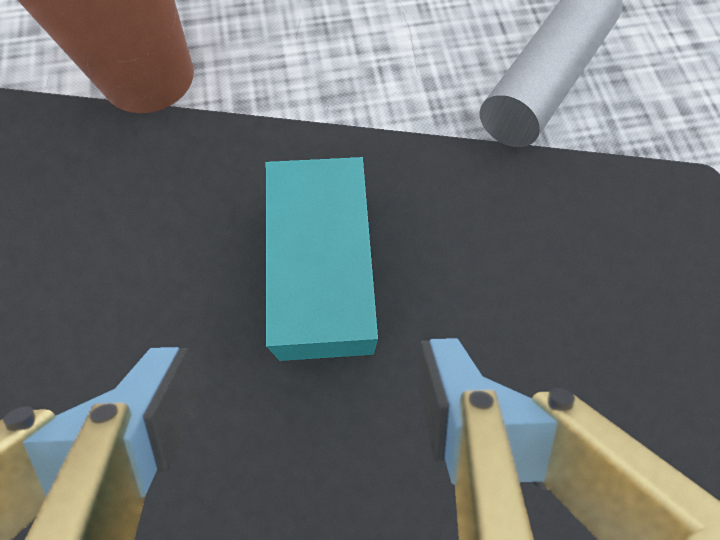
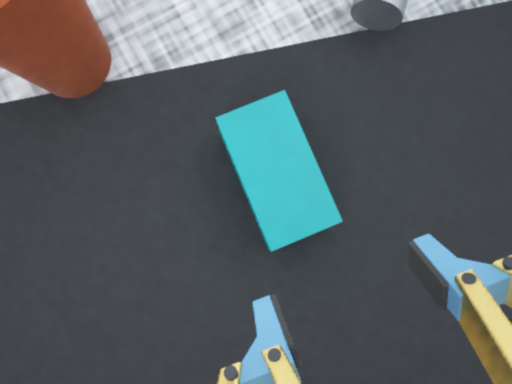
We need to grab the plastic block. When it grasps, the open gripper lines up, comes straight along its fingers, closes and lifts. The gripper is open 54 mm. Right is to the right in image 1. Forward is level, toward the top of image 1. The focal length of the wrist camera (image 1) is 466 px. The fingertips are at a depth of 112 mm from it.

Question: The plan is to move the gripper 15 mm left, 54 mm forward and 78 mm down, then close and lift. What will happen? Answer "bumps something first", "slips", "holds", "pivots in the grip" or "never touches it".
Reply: bumps something first

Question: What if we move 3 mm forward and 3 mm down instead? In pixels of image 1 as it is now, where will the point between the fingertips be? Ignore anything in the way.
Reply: (308, 358)

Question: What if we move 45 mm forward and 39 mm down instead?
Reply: (321, 254)

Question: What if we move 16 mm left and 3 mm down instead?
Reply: (243, 370)

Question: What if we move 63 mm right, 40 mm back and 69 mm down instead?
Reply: (500, 513)

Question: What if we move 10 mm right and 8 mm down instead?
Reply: (348, 373)

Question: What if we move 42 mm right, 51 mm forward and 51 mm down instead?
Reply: (433, 253)
